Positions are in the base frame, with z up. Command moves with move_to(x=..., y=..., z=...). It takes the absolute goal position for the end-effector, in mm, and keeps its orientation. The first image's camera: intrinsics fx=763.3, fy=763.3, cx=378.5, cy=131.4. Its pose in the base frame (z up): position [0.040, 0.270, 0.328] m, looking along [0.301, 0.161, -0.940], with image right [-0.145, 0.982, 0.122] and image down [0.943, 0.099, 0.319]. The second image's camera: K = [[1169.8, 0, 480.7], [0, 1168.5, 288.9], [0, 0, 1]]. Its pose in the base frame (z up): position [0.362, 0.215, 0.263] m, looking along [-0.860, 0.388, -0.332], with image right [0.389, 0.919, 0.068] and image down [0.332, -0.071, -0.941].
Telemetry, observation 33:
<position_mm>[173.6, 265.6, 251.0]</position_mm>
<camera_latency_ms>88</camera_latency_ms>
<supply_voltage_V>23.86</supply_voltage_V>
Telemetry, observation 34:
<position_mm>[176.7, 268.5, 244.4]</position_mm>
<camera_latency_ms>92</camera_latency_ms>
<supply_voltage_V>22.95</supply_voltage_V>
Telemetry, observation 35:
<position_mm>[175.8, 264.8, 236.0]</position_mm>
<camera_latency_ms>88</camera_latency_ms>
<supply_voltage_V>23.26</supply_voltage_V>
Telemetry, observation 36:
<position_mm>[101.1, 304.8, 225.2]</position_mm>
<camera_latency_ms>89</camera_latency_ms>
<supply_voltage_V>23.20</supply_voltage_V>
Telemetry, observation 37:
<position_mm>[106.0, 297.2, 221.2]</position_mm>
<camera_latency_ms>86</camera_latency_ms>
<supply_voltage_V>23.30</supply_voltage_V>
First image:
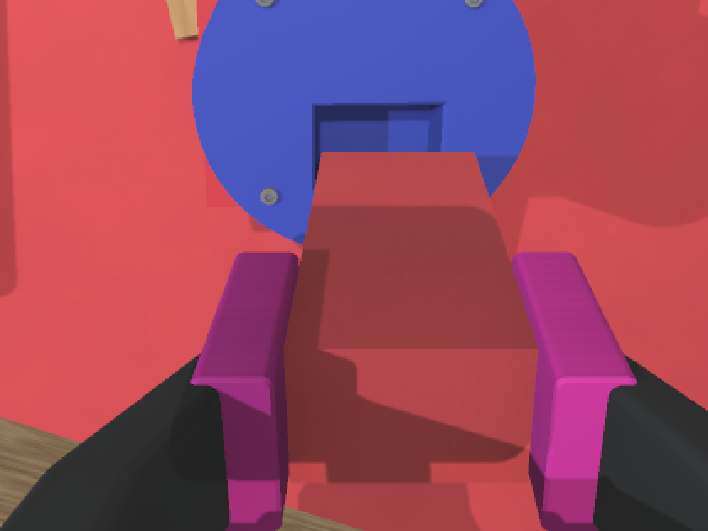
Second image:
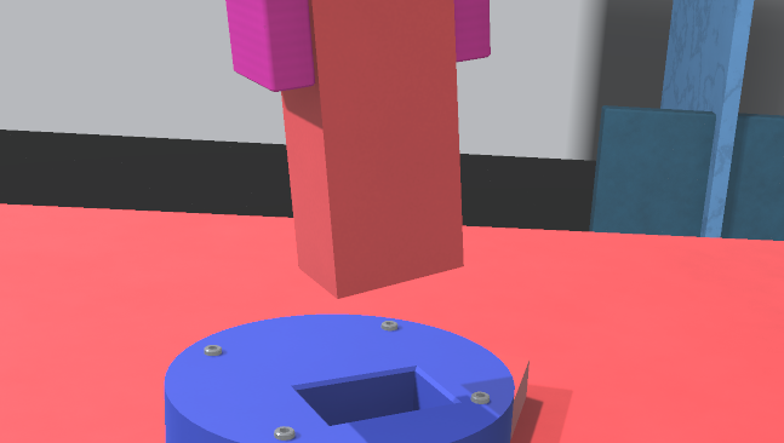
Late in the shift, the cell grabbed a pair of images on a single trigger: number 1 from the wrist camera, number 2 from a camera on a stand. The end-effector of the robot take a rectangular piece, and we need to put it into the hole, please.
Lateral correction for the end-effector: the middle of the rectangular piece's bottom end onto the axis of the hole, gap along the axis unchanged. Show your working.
Now at [106.0, 297.2, 221.2]
Move by [-0.1, 0.0, 0.0]
x: 106.0 - 0.1 = 105.9
y: 297.2 + 0.0 = 297.2
z: 221.2 + 0.0 = 221.2
Answer: move_to(x=105.9, y=297.2, z=221.2)
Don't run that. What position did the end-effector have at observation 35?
[175.8, 264.8, 236.0]
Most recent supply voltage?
23.30 V
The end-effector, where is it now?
[106.0, 297.2, 221.2]
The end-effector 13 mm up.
move_to(x=106.0, y=297.2, z=234.2)
